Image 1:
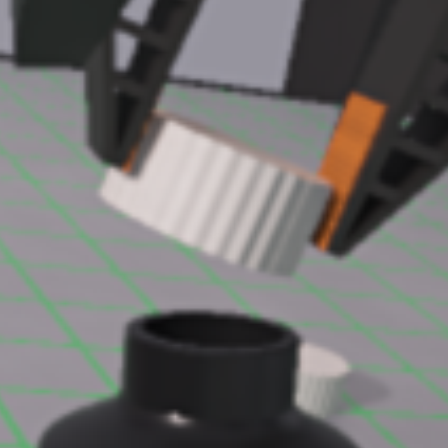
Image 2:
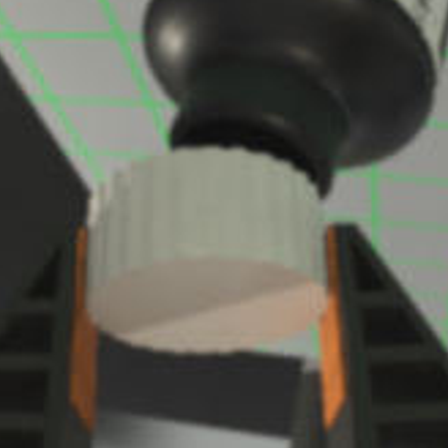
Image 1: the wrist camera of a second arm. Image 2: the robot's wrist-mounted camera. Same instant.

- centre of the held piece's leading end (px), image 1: (196, 233)
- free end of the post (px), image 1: (213, 330)
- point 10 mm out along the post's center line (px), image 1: (217, 271)
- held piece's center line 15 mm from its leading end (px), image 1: (232, 152)
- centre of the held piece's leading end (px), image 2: (205, 212)
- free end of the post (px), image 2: (248, 165)
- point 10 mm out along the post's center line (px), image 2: (229, 212)
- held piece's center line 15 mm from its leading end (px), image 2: (207, 300)
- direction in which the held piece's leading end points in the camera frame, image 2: [-0.03, -0.89, 0.46]
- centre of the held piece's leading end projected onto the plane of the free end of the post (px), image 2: (235, 137)
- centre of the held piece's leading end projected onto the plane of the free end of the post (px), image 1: (190, 320)
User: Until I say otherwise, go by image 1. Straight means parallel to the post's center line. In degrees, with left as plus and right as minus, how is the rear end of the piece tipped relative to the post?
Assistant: -20°
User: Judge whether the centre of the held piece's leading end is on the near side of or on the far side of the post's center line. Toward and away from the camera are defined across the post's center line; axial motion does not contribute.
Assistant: far side
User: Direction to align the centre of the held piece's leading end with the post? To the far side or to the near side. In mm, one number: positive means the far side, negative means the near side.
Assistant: -6.1
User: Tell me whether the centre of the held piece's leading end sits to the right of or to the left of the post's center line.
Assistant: left
